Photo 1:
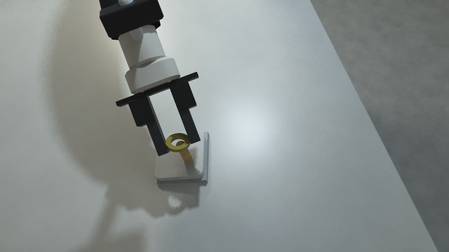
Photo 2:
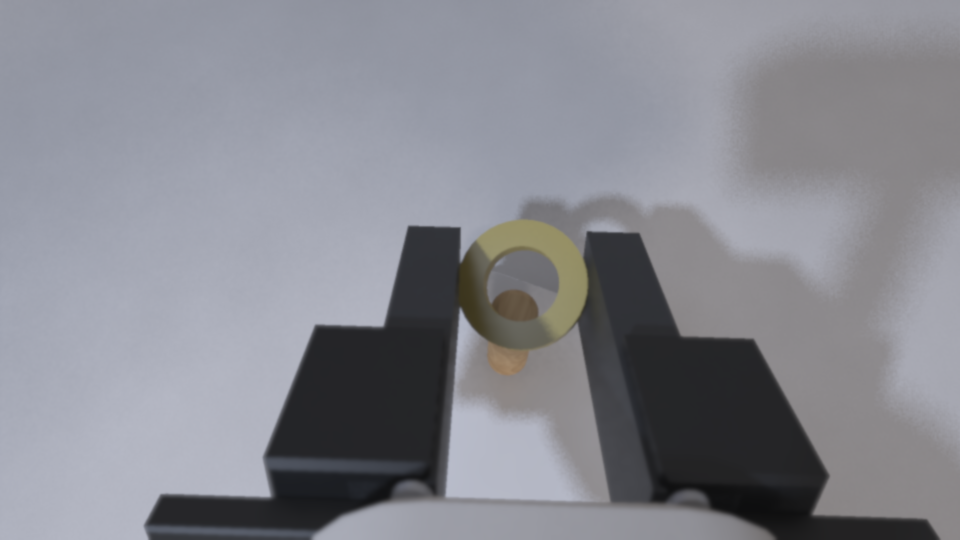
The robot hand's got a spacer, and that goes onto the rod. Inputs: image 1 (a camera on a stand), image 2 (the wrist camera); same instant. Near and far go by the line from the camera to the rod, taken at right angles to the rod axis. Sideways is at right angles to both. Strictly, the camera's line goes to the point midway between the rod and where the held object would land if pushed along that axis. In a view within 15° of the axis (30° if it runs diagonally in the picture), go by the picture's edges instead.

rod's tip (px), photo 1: (180, 143)
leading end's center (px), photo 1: (178, 143)
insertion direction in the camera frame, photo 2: [-0.01, 0.41, 0.91]
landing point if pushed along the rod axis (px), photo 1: (179, 146)
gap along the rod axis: 6.2 mm
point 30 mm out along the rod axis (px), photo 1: (173, 131)
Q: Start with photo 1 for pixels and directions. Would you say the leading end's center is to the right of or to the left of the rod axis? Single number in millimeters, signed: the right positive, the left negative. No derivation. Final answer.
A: -2.1
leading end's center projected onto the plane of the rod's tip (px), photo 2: (521, 296)
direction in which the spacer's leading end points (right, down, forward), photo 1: [0.04, 0.76, 0.65]
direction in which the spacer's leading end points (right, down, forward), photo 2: [0.20, 0.18, 0.96]
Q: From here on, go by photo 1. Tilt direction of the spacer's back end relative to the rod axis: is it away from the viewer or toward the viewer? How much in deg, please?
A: 12.0 degrees away
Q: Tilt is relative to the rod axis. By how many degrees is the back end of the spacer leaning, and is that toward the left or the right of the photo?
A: 13.5°, toward the right.
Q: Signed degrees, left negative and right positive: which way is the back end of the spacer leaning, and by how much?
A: +13.5°
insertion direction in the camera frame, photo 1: [0.17, 0.53, 0.83]
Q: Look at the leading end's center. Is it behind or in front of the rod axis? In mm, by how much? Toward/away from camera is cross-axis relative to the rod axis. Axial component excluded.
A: 2.9 mm in front
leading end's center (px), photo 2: (523, 286)
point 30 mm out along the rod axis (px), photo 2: (523, 254)
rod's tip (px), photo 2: (514, 309)
